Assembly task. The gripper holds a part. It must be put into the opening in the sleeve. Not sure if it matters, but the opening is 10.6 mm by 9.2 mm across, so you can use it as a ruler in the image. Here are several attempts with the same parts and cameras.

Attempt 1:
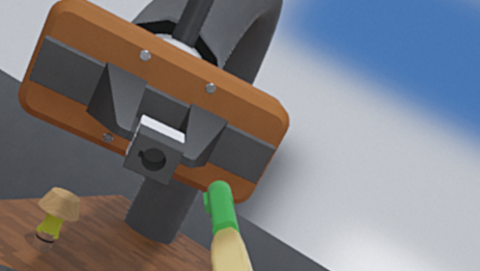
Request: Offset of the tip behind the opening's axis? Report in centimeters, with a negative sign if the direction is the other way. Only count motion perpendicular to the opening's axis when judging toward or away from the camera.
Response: 1.20

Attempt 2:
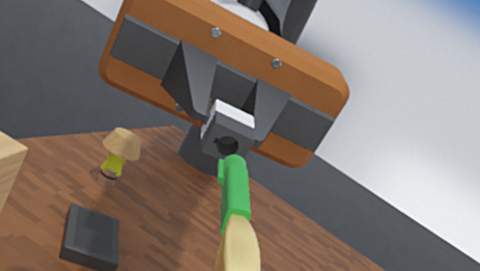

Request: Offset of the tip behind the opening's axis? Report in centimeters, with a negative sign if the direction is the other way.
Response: -0.46

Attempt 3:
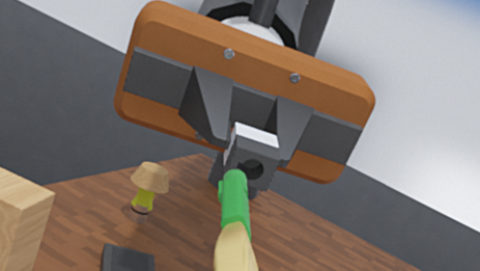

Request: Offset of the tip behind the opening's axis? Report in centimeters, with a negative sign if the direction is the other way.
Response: -0.05

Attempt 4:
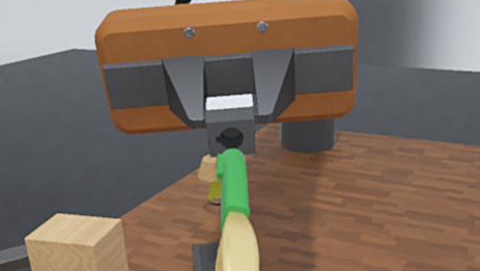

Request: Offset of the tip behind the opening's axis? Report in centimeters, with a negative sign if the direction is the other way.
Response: 0.30

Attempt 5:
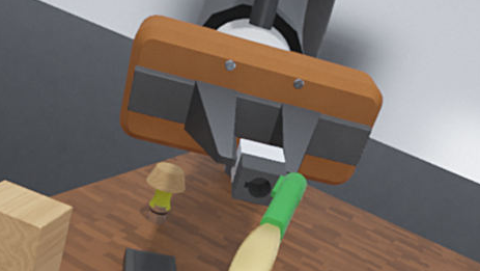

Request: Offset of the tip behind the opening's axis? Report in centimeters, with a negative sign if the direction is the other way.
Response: -0.42

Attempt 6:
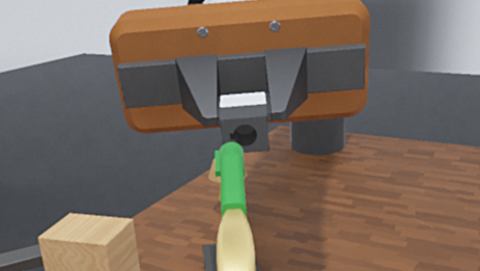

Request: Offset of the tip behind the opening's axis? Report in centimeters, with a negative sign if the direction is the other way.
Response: 0.04

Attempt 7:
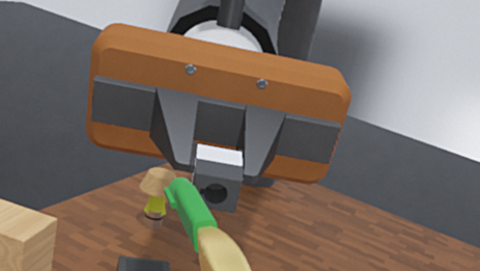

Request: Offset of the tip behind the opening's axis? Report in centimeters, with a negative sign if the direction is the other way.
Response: -0.33

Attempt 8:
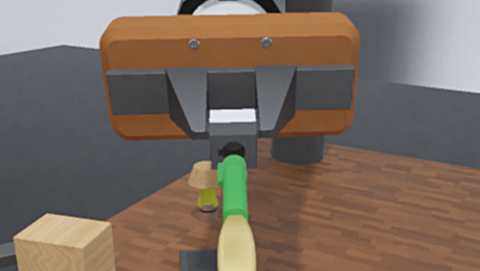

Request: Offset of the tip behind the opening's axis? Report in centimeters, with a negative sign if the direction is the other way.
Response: 0.00
